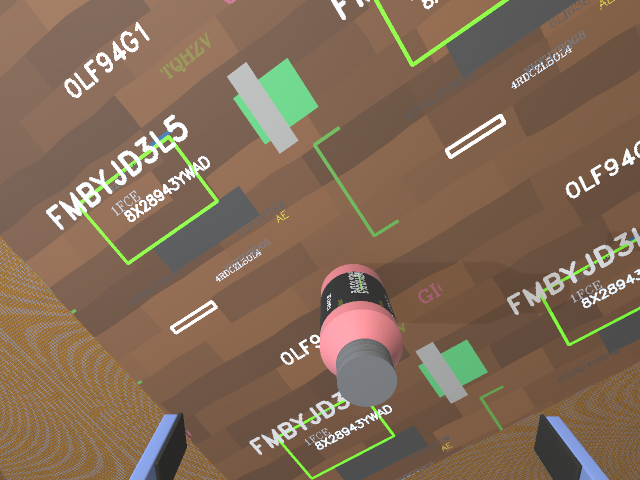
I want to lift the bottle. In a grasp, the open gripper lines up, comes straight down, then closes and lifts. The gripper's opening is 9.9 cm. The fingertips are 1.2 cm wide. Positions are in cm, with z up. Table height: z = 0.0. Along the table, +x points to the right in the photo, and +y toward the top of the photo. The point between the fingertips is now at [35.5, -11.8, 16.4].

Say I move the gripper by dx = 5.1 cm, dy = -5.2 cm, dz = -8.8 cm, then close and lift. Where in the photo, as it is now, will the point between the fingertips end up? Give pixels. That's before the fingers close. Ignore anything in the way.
[439, 387]

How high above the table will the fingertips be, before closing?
7.6 cm

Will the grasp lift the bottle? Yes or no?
No

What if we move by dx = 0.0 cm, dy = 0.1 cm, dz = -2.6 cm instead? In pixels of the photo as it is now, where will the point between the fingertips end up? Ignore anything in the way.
[353, 373]

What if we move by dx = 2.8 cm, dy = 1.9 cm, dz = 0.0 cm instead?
[466, 374]

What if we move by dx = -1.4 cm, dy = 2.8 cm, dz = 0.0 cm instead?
[311, 342]

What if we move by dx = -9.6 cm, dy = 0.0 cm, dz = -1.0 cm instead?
[46, 404]

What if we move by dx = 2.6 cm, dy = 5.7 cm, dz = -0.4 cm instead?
[468, 233]

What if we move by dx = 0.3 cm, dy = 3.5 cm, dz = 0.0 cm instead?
[375, 319]
